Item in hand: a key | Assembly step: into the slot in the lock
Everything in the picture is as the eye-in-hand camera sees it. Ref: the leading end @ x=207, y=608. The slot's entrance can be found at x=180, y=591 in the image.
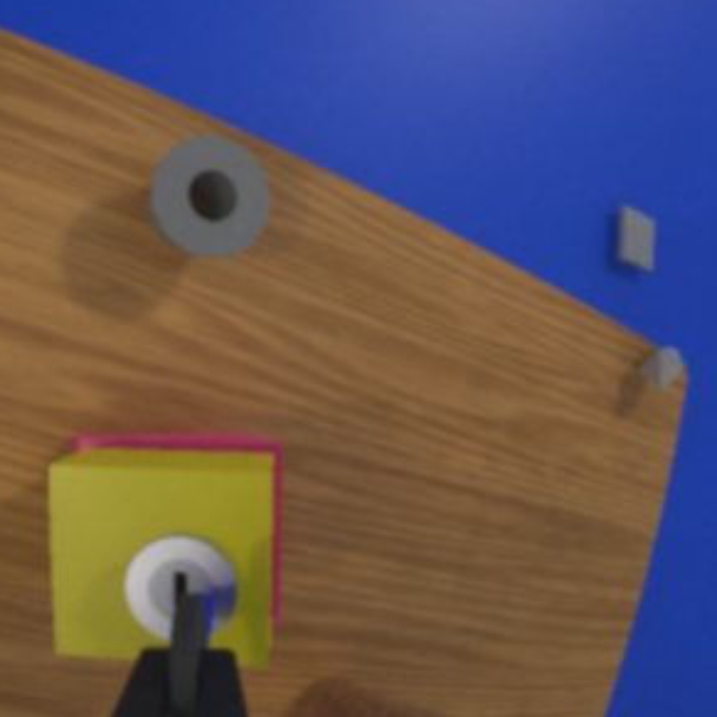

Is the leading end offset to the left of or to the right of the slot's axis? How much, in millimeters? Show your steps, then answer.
Leading end at x=207, y=608, slot at x=180, y=591
Gap along the axis ≈ 1.0 mm
Pushed straight in, it lands at x=207, y=607
Its miss has a component of 30.7 px right
Scale that way ≈ 4.72 px/mm
Offset = 30.7 / 4.72 = 6.5 mm
Answer: right, 6.5 mm
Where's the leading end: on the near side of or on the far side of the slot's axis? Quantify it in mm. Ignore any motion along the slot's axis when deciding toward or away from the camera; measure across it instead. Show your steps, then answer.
Leading end at x=207, y=608, slot at x=180, y=591
Gap along the axis ≈ 1.0 mm
Pushed straight in, it lands at x=207, y=607
Its miss has a component of 6.3 px to the far side
Scale that way ≈ 4.35 px/mm
Offset = 6.3 / 4.35 = 1.4 mm
Answer: far side, 1.4 mm
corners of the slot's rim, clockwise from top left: x=173, y=571, x=187, y=572, x=187, y=609, x=174, y=609
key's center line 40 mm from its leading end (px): x=183, y=688
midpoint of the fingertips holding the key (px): x=190, y=653
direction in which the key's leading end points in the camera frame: [-0.01, 0.01, 1.00]
